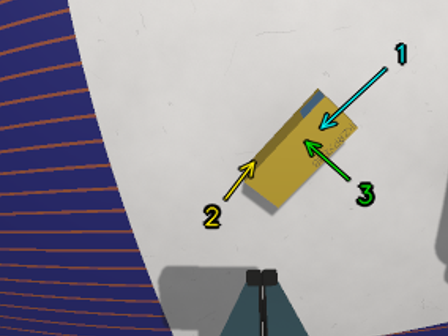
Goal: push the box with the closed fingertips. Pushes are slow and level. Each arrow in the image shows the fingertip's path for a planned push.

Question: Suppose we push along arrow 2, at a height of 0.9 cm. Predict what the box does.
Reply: It slides, and turns clockwise by about 10° (seen from above).
